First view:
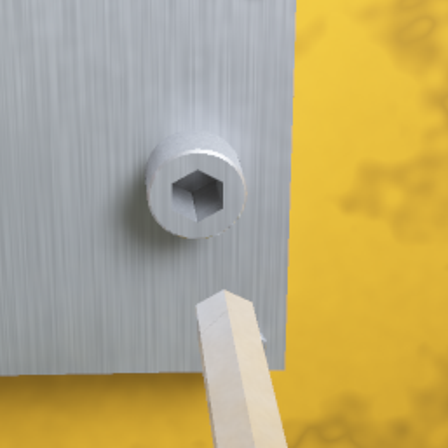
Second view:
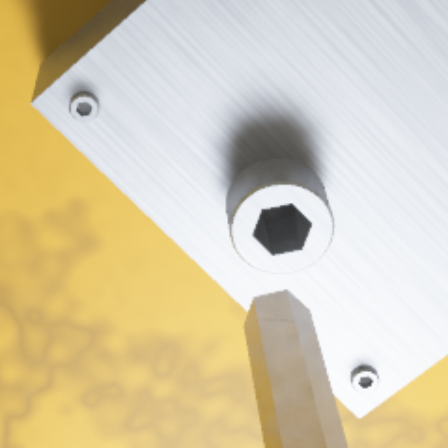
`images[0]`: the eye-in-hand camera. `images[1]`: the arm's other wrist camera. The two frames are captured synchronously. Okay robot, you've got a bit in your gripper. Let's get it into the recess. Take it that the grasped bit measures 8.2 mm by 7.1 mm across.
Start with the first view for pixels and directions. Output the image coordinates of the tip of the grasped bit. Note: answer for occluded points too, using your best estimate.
[224, 315]
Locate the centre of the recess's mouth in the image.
[197, 196]
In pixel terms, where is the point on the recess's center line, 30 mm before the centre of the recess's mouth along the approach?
[221, 308]
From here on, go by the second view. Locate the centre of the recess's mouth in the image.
[282, 229]
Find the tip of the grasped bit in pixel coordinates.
[276, 315]
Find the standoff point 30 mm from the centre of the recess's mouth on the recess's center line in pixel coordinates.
[312, 359]
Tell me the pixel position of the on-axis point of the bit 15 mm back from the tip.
[294, 395]
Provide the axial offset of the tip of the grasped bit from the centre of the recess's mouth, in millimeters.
25
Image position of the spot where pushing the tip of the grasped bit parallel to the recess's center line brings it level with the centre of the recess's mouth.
[256, 214]
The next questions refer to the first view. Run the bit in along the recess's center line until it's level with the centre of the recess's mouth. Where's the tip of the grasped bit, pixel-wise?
[204, 221]
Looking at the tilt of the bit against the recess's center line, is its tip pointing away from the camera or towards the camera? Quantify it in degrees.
1° away
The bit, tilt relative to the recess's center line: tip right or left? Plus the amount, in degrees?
1° right
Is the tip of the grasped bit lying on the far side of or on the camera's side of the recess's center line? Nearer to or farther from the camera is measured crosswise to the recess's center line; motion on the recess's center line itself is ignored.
Far side
